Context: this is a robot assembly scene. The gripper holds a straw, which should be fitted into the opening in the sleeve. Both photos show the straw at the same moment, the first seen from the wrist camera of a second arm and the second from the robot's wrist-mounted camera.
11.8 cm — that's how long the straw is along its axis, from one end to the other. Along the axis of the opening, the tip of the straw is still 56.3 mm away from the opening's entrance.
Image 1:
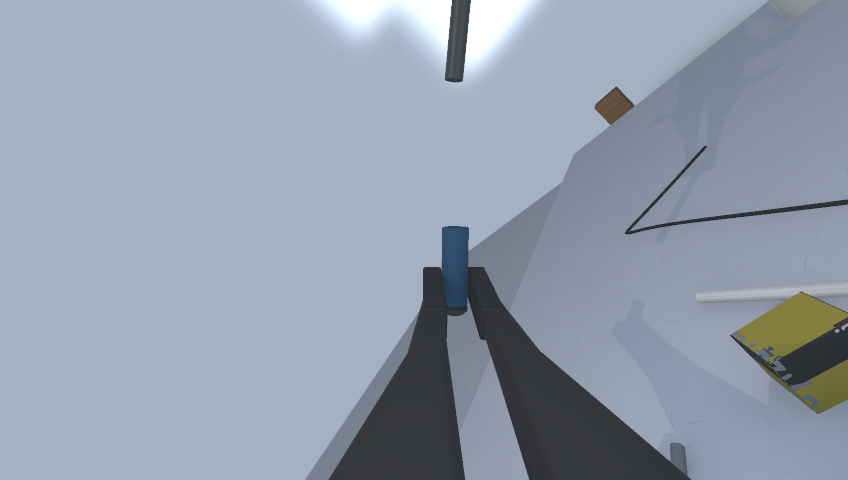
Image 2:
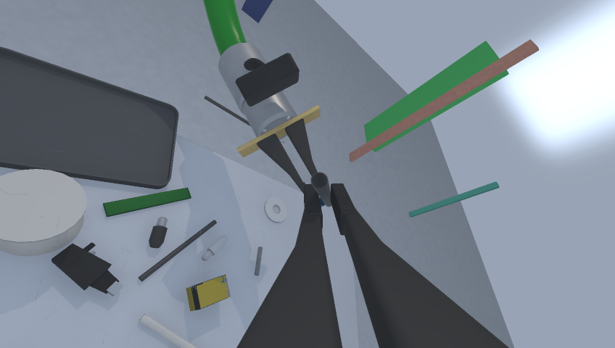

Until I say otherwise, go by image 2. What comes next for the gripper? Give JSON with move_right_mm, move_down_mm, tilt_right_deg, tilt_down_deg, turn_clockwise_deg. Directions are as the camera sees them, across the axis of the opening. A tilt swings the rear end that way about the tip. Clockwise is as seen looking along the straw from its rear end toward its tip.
{"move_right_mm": -2.9, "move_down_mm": -3.3, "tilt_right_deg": 7, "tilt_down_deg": 2, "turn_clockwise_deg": 0}
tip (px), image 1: (453, 80)
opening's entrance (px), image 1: (455, 227)
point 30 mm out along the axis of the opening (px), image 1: (456, 149)
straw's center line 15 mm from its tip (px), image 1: (457, 36)
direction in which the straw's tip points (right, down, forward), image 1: [-0.08, 0.97, 0.23]
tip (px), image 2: (328, 202)
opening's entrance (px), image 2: (321, 201)
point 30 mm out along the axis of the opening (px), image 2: (323, 200)
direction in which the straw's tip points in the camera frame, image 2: [0.13, 0.19, 0.97]
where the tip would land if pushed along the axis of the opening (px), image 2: (324, 204)
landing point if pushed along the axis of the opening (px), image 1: (451, 226)
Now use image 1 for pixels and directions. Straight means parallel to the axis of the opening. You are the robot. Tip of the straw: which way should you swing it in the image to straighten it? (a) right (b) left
a
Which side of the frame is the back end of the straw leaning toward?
Right
